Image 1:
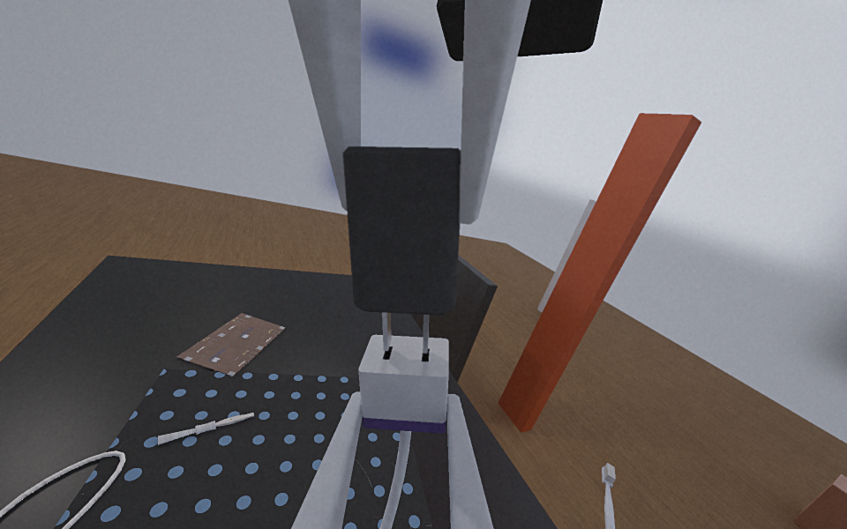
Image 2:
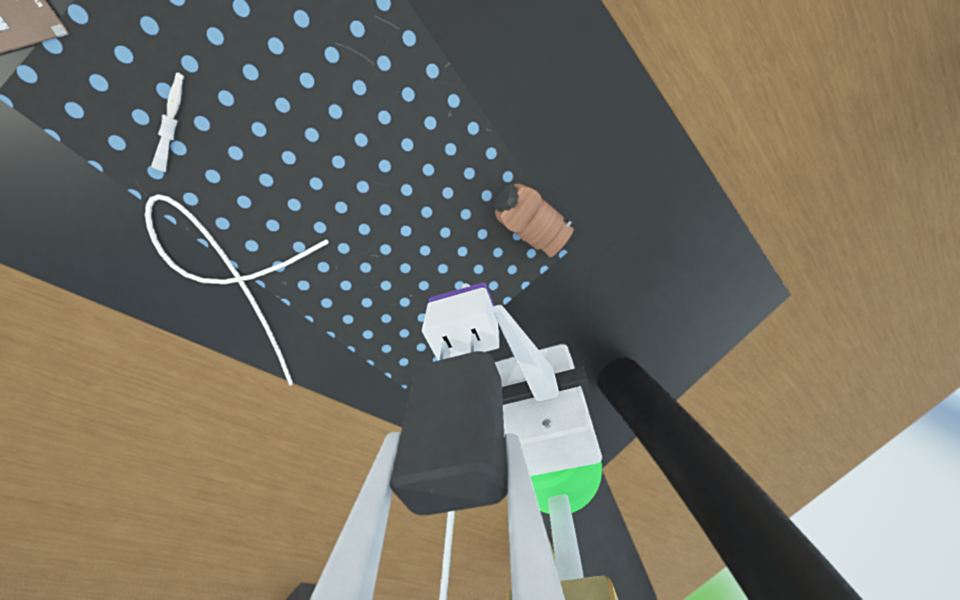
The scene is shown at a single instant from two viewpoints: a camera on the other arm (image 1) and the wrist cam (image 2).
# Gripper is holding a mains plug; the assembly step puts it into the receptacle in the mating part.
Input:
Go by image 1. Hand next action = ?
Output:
It's lined up and straight, so push it straight in.
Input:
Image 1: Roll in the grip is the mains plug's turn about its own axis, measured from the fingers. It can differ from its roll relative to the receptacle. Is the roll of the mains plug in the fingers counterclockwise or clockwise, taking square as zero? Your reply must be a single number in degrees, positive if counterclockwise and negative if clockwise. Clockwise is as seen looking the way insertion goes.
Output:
19
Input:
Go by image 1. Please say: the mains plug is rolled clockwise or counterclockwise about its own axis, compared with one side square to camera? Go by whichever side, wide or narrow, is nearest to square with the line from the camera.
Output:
Clockwise
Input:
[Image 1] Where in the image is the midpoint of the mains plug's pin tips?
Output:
x=406, y=346
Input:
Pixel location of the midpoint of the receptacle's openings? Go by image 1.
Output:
x=406, y=353
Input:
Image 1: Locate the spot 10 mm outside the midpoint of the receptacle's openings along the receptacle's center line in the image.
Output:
x=406, y=328
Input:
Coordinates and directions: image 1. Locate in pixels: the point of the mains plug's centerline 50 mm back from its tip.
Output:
x=405, y=193
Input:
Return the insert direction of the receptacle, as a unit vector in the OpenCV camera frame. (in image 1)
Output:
[-0.02, 0.93, 0.36]
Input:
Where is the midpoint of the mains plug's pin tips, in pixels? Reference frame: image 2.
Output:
x=460, y=342
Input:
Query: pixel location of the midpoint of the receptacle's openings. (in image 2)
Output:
x=461, y=338
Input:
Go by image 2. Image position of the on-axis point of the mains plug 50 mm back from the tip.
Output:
x=452, y=454
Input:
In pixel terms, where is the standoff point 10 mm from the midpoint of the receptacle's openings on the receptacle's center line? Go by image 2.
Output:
x=459, y=354
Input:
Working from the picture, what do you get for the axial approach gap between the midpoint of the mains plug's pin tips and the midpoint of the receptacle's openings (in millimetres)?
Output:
2.8 mm
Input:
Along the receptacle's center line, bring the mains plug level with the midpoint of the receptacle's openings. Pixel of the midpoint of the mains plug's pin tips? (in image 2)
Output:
x=461, y=338
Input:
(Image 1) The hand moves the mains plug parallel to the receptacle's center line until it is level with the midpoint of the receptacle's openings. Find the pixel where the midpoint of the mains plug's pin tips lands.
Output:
x=406, y=353
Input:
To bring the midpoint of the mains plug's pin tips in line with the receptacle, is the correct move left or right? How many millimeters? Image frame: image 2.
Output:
0.0 mm
